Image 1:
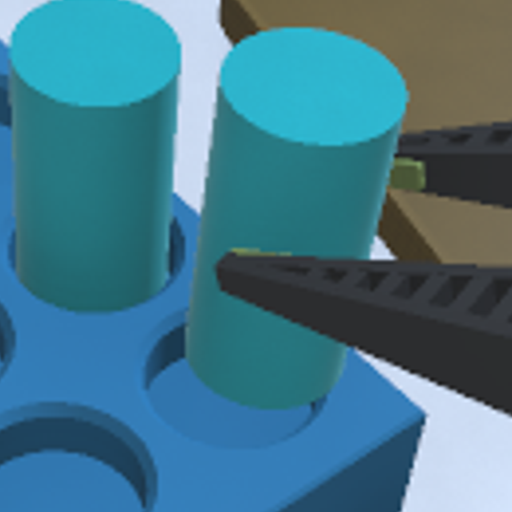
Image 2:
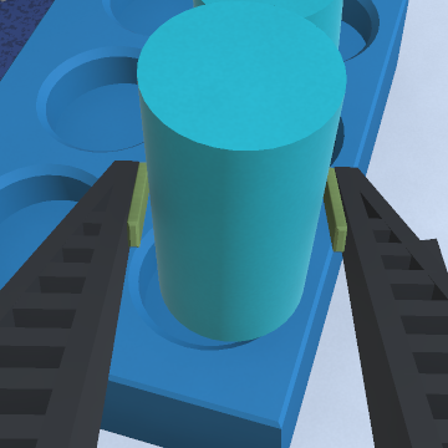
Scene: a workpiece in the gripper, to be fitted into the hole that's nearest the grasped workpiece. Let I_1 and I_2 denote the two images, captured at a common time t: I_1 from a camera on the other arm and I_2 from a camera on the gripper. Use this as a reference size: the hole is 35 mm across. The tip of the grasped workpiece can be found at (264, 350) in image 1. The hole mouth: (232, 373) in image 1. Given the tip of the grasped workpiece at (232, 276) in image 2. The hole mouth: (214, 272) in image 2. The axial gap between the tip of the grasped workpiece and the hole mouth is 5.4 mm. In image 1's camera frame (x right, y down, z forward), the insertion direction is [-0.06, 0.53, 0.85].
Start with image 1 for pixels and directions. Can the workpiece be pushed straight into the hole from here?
Not yet. Tilt the workpiece's top 3.6 deg toward the viewer, pivoting on its tip. Shift the workpiece 5.8 mm to the left and 2.0 mm toward the viewer. Then push it straight in.

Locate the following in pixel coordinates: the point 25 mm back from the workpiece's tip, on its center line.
(282, 251)

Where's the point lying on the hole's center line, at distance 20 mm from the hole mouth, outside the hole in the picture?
(240, 301)

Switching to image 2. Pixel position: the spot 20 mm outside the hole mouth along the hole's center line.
(207, 221)

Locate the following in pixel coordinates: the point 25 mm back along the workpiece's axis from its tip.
(235, 209)

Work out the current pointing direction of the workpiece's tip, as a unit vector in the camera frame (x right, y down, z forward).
[-0.06, 0.55, 0.84]

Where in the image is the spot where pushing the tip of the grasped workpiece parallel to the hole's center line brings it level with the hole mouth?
(233, 288)

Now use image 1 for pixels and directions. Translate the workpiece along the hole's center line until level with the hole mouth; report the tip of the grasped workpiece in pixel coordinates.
(261, 369)

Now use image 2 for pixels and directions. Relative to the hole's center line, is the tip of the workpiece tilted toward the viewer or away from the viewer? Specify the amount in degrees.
0.5 deg away

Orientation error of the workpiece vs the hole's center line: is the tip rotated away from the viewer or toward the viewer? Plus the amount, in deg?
0.5 deg away

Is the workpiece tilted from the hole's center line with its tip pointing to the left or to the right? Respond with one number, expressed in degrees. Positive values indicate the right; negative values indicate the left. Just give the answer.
-4.0

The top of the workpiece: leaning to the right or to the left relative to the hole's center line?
right
